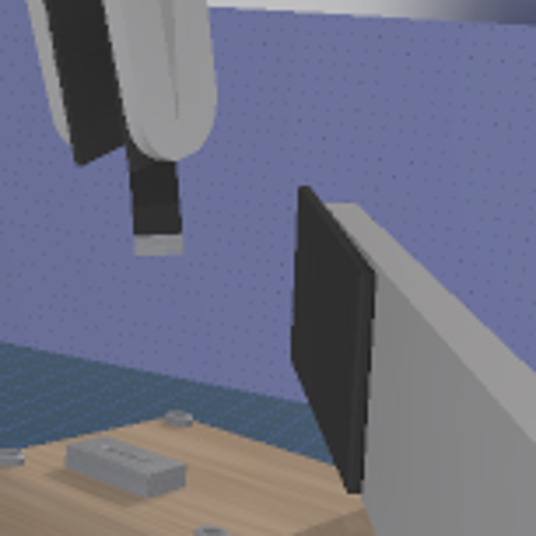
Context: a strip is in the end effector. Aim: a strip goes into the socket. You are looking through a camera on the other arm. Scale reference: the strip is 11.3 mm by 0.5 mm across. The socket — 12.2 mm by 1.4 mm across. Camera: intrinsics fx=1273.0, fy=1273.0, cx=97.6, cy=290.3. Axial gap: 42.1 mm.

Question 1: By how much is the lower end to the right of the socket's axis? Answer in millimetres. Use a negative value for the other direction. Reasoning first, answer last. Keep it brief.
Lower end at (159, 255), socket at (126, 454)
Gap along the axis ≈ 42.1 mm
Pushed straight in, it lands at (140, 456)
Its miss has a component of 14.8 px right
Scale that way ≈ 4.85 px/mm
Offset = 14.8 / 4.85 = 3.1 mm
=> 3.1
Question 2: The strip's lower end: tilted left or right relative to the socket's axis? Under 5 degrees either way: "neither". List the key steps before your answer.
Lower end at (159, 255)
10 mm back along its center line: (155, 205)
If it were straight, that would be at (164, 205)
The difference has a component of 8.9 px left
At about 5.02 px/mm, that's 8.9 / 5.02 = 1.8 mm
Its upper end leans asin(1.8 / 10) = 10° that way, so its lower end points right
=> Right
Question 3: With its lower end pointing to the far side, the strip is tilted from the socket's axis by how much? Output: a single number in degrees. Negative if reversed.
-5
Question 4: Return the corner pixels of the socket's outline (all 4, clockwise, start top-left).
(102, 447), (107, 445), (150, 461), (145, 462)
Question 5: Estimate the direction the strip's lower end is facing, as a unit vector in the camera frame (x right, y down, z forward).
[0.09, 0.99, 0.08]
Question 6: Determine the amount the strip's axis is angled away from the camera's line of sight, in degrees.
87 degrees
